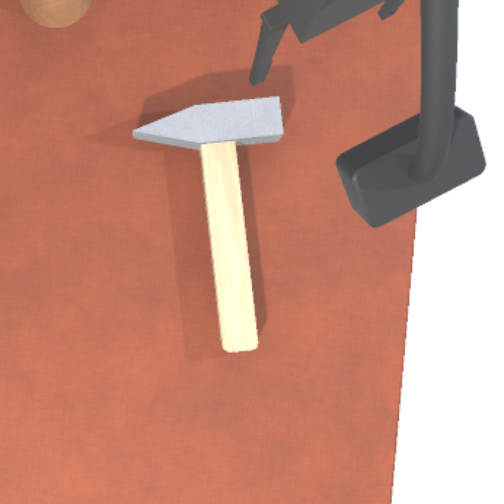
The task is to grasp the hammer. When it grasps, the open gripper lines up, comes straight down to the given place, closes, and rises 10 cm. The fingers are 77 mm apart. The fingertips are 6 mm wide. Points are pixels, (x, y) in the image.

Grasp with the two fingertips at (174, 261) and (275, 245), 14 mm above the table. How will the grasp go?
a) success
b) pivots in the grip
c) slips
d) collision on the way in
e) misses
b
